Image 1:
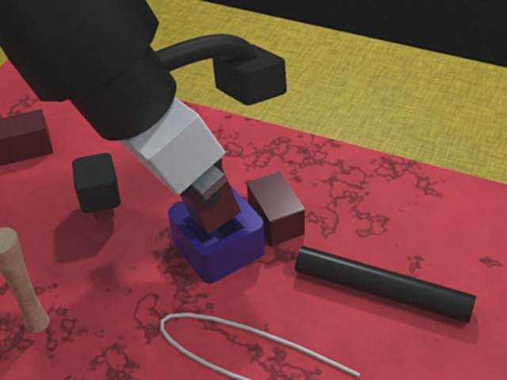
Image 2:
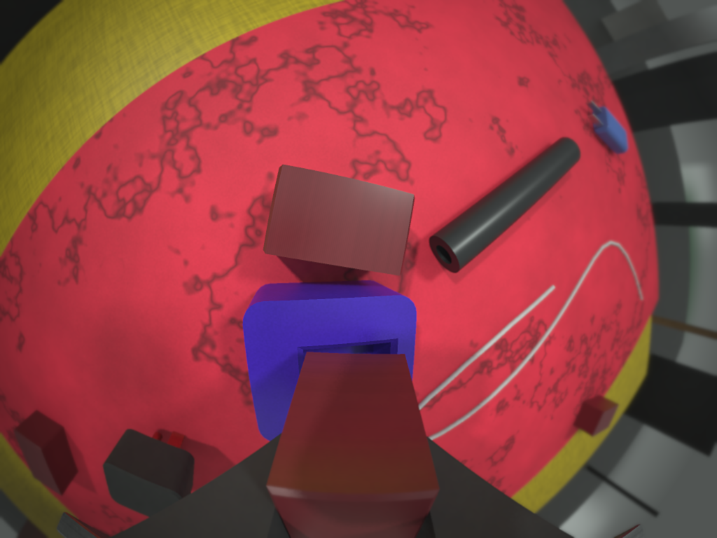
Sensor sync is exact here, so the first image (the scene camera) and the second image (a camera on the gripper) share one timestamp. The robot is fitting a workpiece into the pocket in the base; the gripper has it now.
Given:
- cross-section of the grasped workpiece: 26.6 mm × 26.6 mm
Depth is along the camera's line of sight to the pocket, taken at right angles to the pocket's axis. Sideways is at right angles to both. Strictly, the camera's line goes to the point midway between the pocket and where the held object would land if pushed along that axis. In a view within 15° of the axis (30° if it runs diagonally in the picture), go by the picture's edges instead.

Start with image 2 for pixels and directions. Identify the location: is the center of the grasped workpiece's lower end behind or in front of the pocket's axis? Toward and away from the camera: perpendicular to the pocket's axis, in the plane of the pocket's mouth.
In front
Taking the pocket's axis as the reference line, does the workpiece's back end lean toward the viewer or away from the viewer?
Away
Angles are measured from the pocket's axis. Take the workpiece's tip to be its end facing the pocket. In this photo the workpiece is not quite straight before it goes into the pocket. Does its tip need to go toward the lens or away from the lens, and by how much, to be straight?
Away from the lens, 3.1°
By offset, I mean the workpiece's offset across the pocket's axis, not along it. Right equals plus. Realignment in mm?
-1 mm
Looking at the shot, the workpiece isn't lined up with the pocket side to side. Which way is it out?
Right
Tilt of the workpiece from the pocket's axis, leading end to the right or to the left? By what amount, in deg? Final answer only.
Right, 16.5 degrees
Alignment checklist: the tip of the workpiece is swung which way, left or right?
right
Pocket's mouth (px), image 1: x=212, y=223
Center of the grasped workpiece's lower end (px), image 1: x=216, y=215
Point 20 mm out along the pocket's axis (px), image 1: x=210, y=203
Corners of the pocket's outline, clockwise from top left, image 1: x=184, y=220, x=219, y=202, x=241, y=227, x=205, y=245
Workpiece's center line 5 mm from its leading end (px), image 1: x=213, y=210
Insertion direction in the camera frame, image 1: [0.04, 0.70, 0.72]
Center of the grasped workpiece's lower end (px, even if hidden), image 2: x=355, y=389
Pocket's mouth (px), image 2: x=349, y=387
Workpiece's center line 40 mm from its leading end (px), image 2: x=352, y=512
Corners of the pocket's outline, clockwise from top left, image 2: x=303, y=351, x=392, y=344, x=388, y=415, x=309, y=425
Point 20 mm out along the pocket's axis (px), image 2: x=367, y=424
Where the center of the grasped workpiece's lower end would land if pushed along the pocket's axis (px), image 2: x=350, y=379
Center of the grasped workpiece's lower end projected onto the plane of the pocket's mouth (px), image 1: x=216, y=221
